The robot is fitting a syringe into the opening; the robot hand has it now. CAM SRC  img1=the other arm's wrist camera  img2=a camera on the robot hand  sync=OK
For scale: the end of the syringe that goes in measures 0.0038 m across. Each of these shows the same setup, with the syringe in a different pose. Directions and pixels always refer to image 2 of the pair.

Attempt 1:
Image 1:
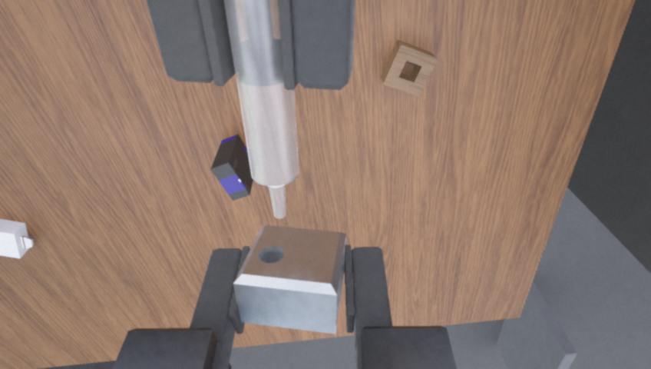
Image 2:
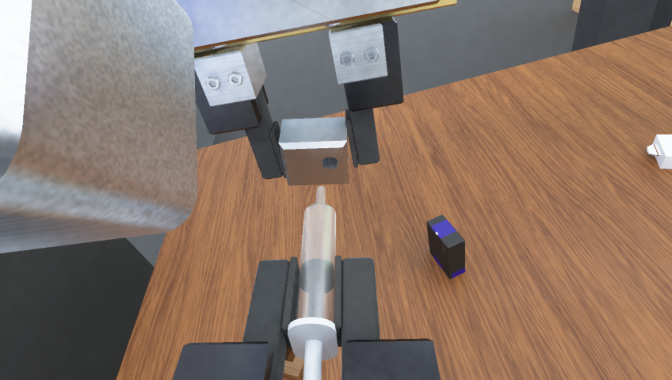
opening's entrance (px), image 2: [330, 163]
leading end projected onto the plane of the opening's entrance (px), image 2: [322, 163]

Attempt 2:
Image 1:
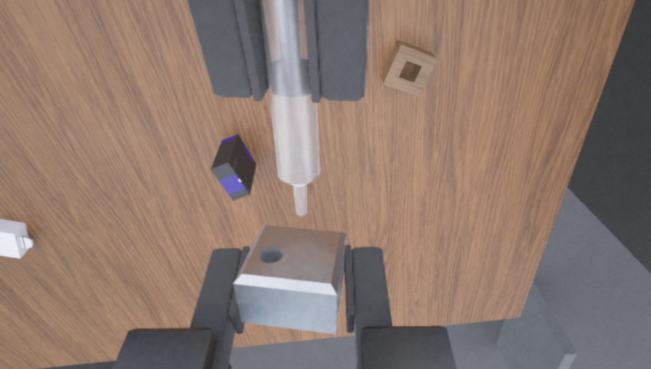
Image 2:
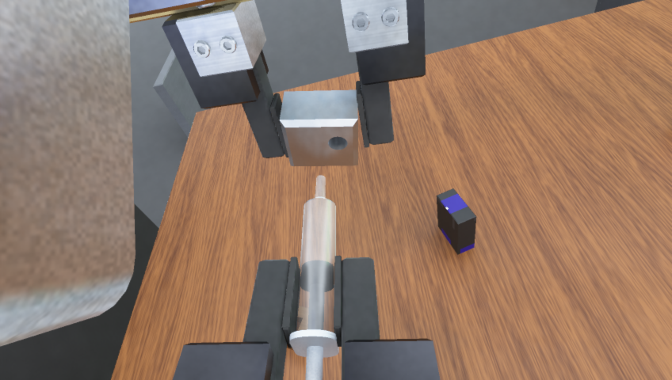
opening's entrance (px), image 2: [337, 143]
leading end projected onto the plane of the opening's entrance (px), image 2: [322, 162]

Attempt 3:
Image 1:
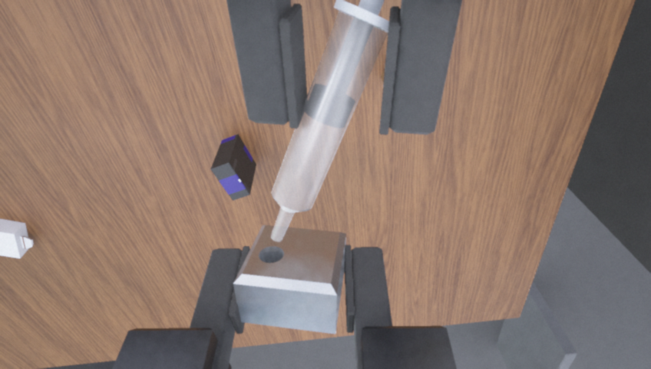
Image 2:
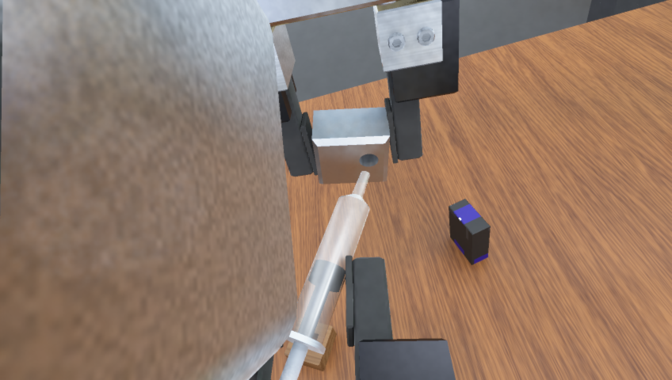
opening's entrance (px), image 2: [368, 160]
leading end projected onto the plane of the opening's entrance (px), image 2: [364, 162]

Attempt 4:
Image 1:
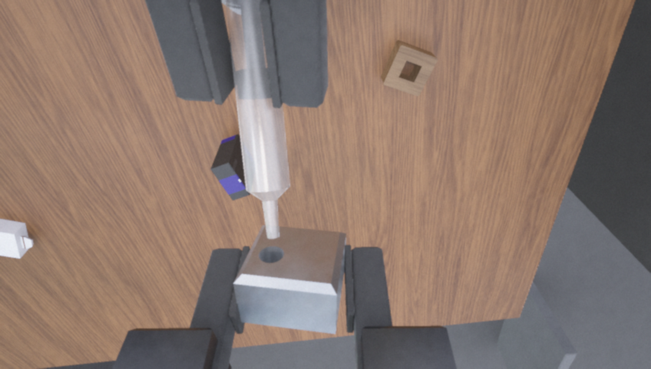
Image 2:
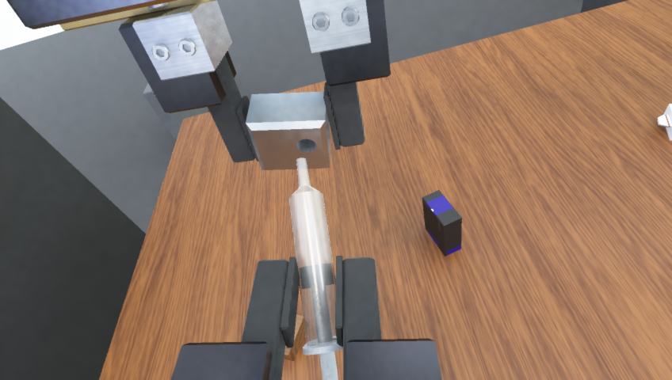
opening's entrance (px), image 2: [306, 145]
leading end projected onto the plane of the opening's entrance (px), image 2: [302, 143]
